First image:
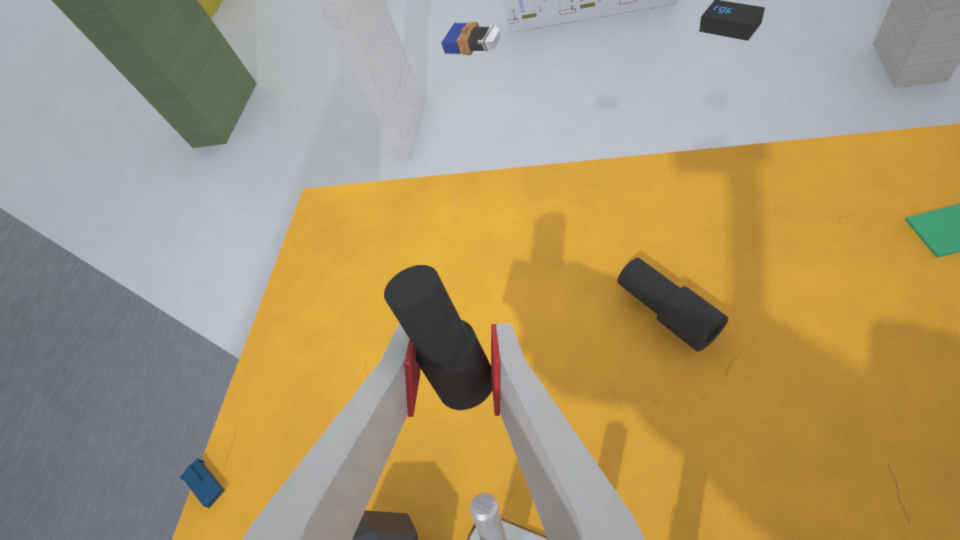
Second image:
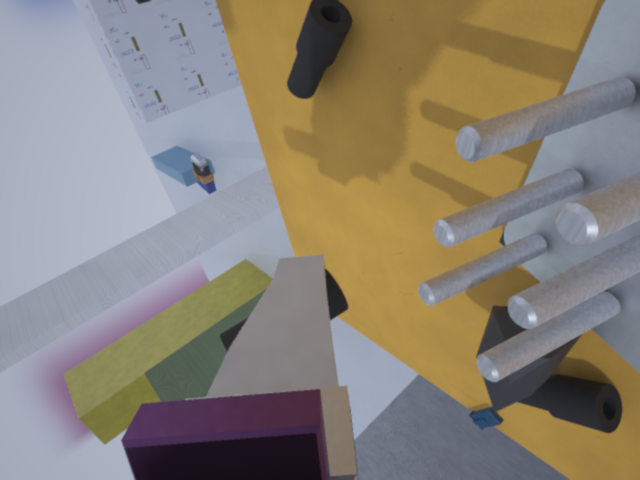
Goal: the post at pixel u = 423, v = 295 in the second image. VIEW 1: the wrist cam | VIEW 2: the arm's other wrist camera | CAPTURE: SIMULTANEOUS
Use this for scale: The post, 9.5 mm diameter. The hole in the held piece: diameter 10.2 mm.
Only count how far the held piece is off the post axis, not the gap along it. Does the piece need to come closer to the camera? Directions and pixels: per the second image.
Yes.

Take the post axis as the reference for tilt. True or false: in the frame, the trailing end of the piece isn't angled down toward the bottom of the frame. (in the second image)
False

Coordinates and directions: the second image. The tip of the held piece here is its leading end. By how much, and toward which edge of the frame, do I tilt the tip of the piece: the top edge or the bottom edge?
8° toward the bottom edge

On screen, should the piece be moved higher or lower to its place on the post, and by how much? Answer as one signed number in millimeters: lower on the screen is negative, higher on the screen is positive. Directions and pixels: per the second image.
-16.8 mm

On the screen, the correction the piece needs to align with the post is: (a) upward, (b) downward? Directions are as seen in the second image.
(b) downward

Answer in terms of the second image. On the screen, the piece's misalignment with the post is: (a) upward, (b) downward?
(a) upward

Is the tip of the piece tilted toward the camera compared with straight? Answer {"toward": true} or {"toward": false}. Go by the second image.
{"toward": true}
